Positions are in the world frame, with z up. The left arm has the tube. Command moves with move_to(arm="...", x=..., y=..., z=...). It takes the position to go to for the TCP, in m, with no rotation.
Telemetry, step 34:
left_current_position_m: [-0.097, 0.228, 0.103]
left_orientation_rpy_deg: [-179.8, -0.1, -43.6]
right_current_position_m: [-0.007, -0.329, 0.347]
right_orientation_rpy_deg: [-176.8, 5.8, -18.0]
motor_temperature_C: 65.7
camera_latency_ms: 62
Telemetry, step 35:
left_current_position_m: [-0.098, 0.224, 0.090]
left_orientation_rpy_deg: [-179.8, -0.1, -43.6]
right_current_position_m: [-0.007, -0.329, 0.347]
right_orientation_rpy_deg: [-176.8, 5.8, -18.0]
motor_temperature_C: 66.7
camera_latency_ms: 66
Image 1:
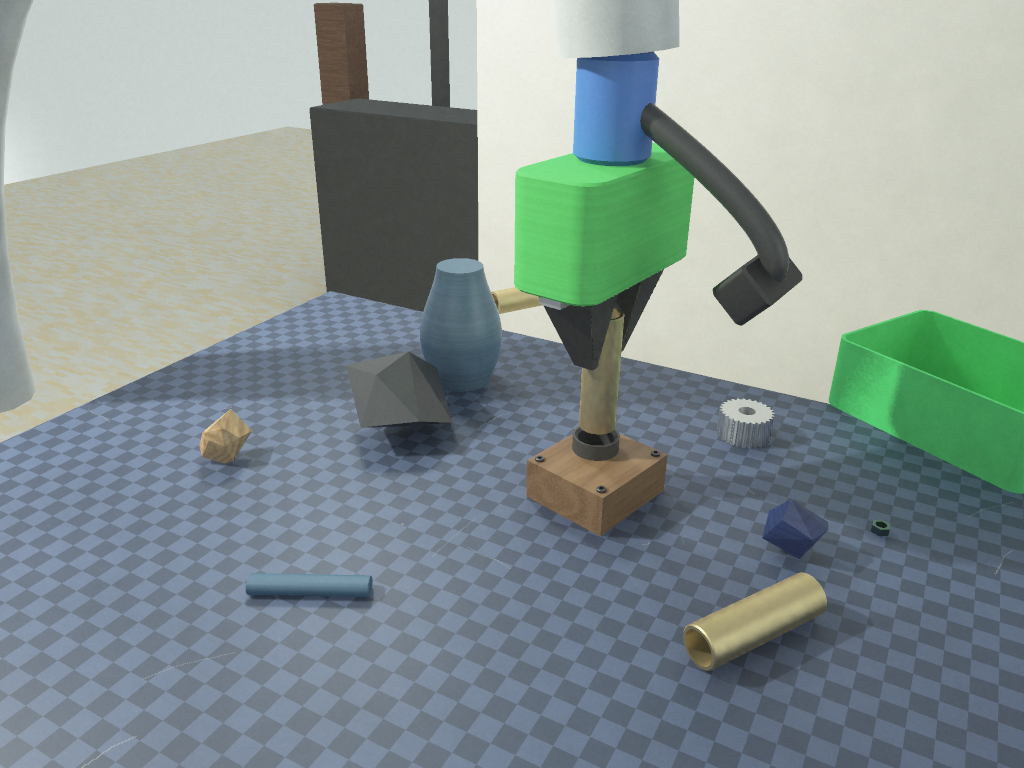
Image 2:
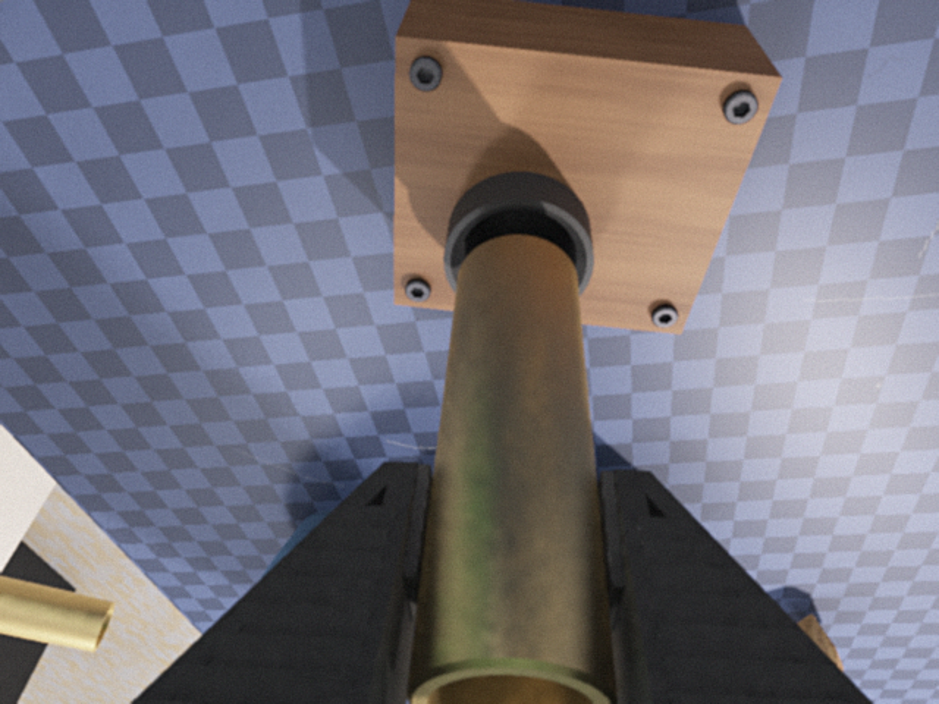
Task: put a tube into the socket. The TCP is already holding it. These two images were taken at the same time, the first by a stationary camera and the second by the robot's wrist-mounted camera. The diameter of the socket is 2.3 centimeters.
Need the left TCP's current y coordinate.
0.224 m
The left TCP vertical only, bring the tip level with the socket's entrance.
move_to(arm="left", x=-0.098, y=0.224, z=0.083)
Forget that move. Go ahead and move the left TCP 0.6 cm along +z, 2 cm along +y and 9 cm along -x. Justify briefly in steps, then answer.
Now at [-0.098, 0.224, 0.090]
Move by [-0.090, 0.020, 0.006]
x: -0.098 - 0.090 = -0.188
y: 0.224 + 0.020 = 0.244
z: 0.090 + 0.006 = 0.096
Answer: move_to(arm="left", x=-0.188, y=0.244, z=0.096)
